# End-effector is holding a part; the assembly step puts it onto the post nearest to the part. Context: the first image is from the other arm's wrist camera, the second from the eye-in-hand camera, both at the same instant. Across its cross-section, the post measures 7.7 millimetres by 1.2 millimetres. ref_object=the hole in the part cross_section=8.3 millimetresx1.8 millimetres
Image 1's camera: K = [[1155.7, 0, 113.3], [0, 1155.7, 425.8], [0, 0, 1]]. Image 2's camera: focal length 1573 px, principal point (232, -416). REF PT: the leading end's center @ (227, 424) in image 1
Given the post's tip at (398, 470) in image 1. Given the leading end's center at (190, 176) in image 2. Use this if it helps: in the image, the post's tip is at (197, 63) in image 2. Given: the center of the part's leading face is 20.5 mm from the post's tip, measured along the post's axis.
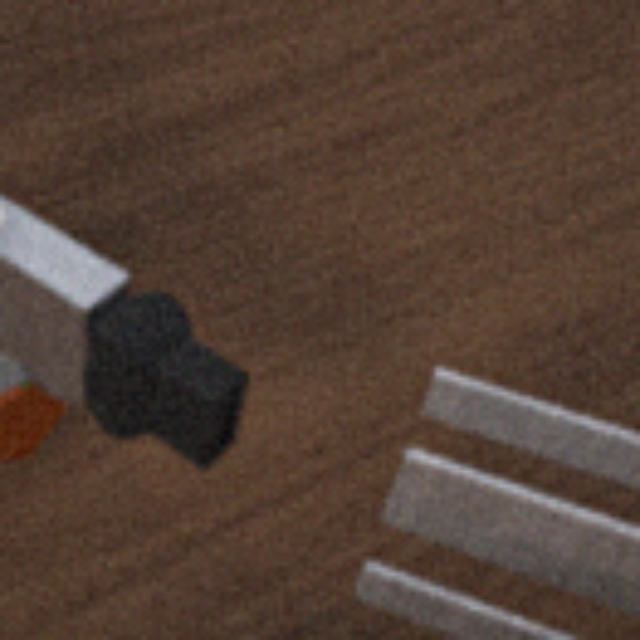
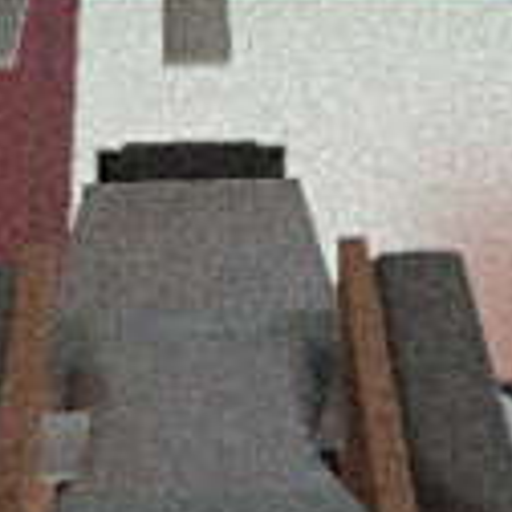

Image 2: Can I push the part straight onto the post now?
No. Swing the part's tail end 16 degrees farther from the camera, pivoting on its leading end. Shift the part 1 mm right and 2 mm closer to the camera. Then guide it straight on.

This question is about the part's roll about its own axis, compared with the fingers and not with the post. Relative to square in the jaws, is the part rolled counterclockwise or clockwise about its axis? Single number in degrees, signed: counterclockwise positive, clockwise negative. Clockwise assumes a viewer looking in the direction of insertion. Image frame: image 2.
0
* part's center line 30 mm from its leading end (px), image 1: (43, 303)
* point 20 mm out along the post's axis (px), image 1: (236, 412)
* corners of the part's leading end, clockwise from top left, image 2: (121, 141), (258, 138), (259, 210), (121, 214)
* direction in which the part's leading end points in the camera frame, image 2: [-0.03, 0.14, 0.99]
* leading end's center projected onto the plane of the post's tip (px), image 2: (189, 77)
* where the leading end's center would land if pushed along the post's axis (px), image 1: (393, 484)
